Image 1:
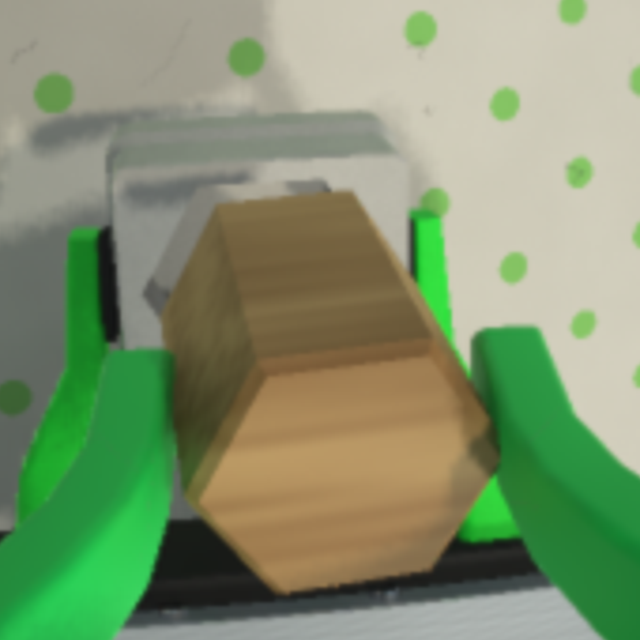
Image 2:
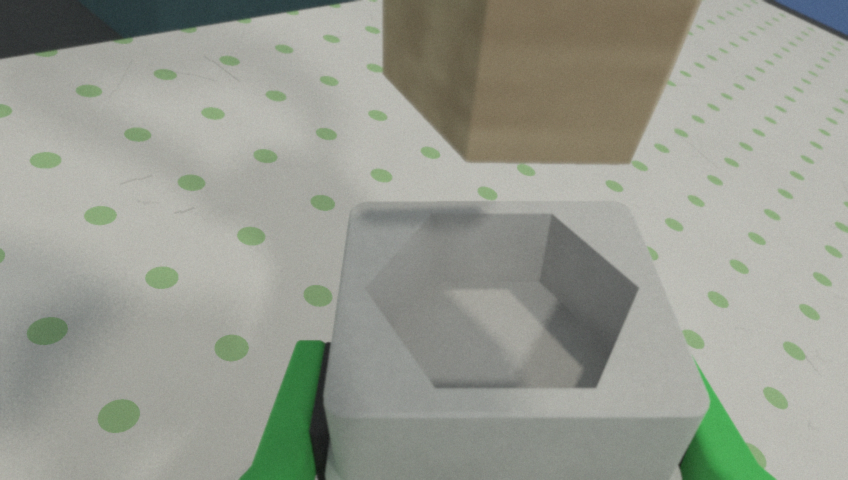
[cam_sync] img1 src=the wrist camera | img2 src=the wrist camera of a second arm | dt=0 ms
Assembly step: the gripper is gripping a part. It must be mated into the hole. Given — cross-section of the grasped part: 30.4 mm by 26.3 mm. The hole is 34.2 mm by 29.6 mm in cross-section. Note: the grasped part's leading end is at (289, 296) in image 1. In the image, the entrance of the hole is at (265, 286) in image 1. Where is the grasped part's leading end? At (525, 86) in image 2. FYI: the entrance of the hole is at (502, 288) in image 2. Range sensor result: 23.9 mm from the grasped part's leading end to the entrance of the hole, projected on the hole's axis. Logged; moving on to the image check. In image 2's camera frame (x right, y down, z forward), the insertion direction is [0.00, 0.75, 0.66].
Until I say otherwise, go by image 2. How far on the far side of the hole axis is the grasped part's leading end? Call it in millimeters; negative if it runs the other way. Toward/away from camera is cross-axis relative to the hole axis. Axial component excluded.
7
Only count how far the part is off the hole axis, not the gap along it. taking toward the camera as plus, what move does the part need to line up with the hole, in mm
+7 mm
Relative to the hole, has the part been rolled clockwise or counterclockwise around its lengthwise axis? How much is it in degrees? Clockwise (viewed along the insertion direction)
2.1 degrees counterclockwise
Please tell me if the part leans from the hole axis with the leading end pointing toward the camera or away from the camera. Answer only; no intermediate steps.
Away
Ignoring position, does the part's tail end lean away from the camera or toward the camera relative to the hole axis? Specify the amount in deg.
7.7 degrees toward
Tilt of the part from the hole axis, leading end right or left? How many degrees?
4.4 degrees left
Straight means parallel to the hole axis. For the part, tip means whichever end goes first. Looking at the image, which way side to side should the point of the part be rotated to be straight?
Right
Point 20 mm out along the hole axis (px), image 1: (278, 338)
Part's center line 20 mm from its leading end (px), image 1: (319, 385)
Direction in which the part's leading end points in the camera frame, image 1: [-0.22, -0.46, 0.86]
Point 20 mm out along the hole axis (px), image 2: (518, 151)
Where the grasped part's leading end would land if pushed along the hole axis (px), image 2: (505, 252)
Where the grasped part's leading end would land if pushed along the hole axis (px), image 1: (271, 240)
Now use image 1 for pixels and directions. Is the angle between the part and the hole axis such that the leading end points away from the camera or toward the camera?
Toward
